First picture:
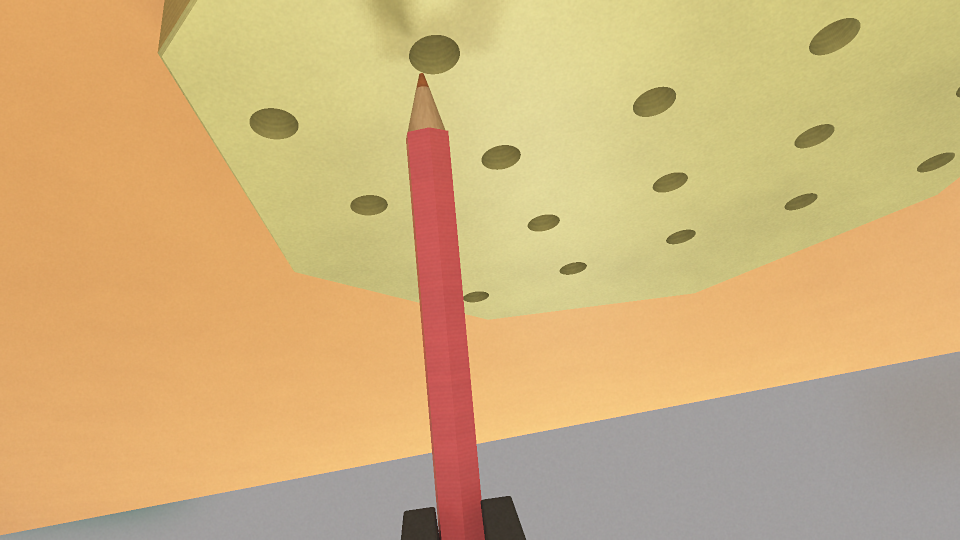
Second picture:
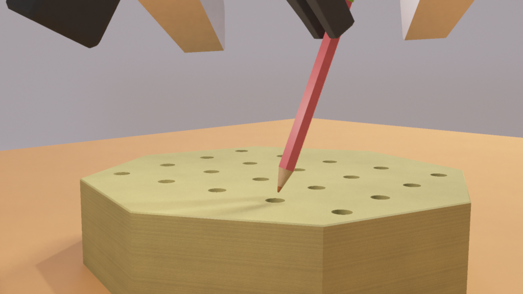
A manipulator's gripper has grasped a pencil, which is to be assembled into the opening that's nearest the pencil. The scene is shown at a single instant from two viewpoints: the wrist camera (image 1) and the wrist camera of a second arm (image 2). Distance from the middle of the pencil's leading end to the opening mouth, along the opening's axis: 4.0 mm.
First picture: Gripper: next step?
Swing the pencil's tail end 3° to the right and 21° nearer to the camera, pivoting on its leading end. Shift the pencil 3 mm to the right. Then guide it straight in.
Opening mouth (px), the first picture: (434, 55)
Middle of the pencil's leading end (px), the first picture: (421, 74)
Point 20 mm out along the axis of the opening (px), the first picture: (448, 150)
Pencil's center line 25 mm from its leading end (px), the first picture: (434, 222)
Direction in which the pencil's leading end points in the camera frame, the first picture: [-0.09, -0.99, 0.09]
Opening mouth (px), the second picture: (275, 200)
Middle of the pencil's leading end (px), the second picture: (278, 192)
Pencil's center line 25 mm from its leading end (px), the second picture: (297, 136)
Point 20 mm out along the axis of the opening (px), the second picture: (275, 154)
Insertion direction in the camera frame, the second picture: [0.00, 0.99, 0.15]
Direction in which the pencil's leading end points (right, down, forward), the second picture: [-0.33, 0.94, -0.01]
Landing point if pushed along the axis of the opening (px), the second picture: (277, 201)
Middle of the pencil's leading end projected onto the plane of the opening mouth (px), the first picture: (419, 56)

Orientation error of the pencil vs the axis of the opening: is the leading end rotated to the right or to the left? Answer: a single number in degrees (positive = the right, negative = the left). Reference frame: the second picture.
-19

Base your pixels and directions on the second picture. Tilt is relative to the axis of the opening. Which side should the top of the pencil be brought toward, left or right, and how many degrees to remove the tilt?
Left, 19°
